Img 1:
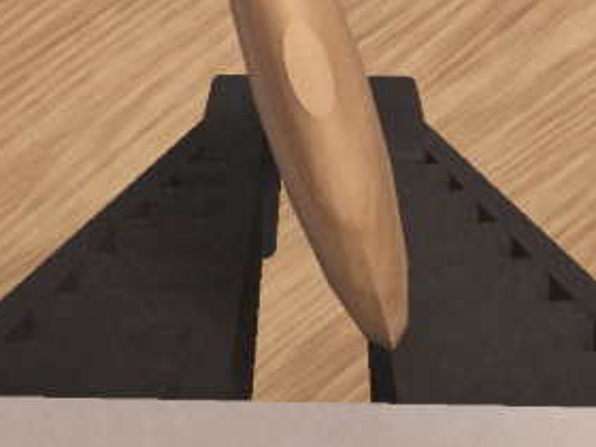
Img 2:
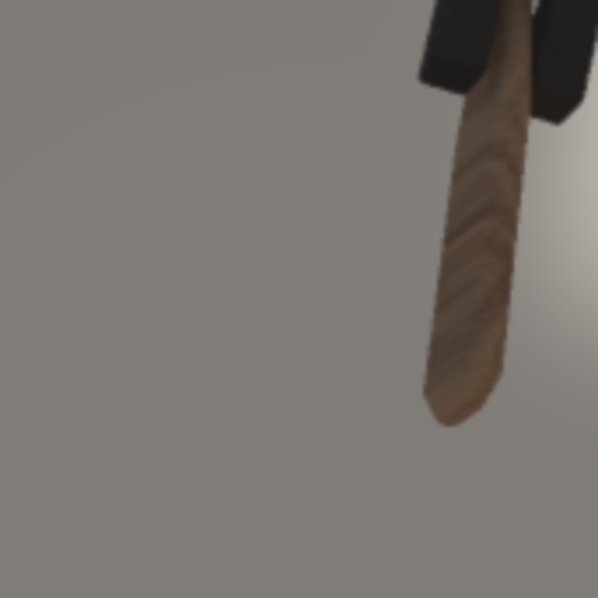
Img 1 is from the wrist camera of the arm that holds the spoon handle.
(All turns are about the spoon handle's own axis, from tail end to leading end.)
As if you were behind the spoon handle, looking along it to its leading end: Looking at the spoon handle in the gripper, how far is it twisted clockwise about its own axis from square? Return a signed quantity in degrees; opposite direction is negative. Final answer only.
-18
